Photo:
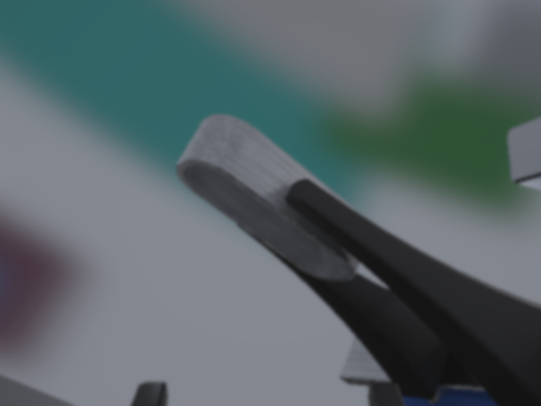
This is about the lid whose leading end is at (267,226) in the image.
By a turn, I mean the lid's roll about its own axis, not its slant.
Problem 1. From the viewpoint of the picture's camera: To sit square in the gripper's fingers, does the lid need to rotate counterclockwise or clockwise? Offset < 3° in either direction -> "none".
Counterclockwise
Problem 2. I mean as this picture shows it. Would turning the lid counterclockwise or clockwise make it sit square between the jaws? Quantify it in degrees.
4° counterclockwise
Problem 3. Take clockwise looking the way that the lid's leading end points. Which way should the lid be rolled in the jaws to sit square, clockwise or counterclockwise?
Clockwise
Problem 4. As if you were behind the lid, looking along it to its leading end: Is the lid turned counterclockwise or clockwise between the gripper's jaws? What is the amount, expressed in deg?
4° counterclockwise
